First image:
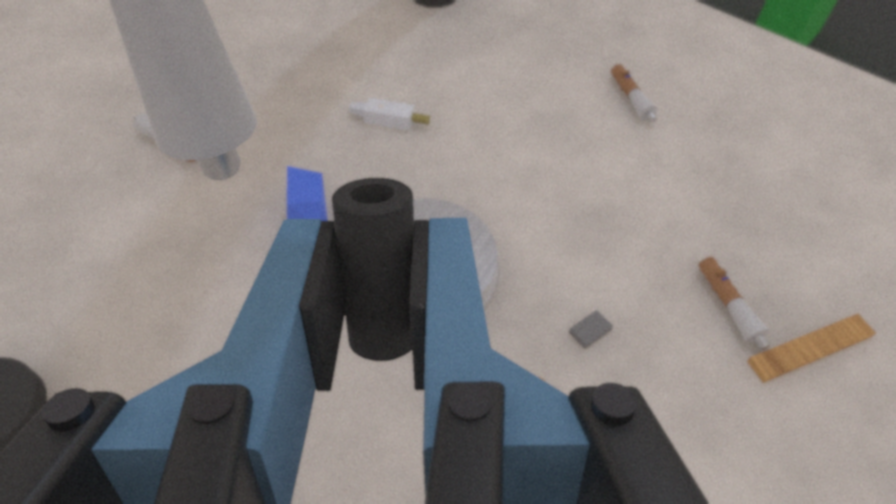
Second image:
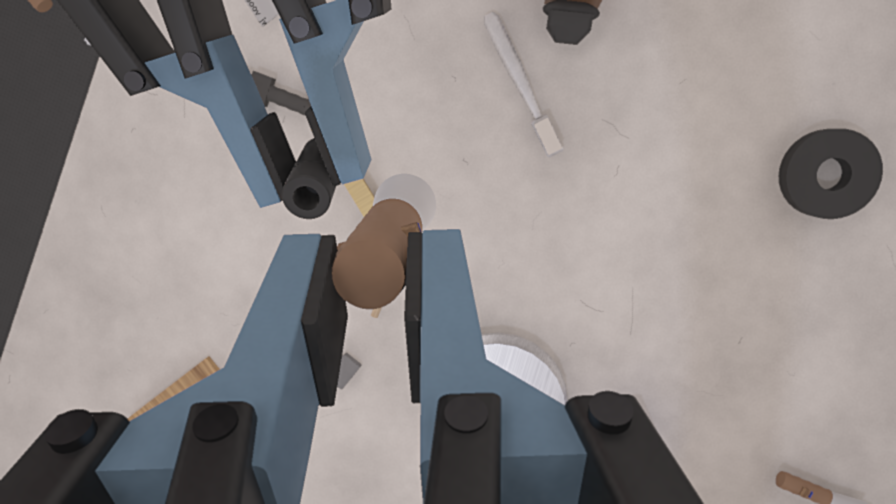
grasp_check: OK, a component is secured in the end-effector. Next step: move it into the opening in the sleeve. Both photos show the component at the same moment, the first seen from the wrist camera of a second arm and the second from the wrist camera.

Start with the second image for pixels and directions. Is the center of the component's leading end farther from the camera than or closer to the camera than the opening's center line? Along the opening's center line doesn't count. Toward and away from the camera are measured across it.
closer
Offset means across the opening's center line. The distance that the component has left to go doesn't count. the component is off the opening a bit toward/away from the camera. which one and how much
toward, 7.4 mm
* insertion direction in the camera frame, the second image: [-0.02, -0.51, 0.86]
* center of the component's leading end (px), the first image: (223, 169)
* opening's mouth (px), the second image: (306, 198)
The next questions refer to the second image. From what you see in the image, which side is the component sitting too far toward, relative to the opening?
The right
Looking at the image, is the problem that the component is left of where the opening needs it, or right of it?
It's right of it.
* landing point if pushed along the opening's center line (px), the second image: (408, 197)
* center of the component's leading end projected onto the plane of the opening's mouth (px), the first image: (224, 174)
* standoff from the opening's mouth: 0.9 mm
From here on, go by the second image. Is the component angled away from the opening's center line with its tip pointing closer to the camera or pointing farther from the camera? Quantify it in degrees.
farther, 14°
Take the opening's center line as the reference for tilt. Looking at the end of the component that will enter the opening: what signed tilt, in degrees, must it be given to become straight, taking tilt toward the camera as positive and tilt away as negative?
14°
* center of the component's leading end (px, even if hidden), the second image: (408, 198)
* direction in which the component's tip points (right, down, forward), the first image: [0.04, 0.68, 0.74]
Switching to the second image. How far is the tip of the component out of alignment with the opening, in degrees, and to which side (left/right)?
7 degrees, right
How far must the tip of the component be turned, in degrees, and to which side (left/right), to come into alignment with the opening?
7 degrees, left
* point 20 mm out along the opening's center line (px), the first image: (361, 59)
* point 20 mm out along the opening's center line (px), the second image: (289, 236)
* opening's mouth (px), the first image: (372, 193)
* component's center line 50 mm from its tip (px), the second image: (381, 249)
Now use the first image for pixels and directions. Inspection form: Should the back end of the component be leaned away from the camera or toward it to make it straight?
The back end should be leaned 15° away from the camera.
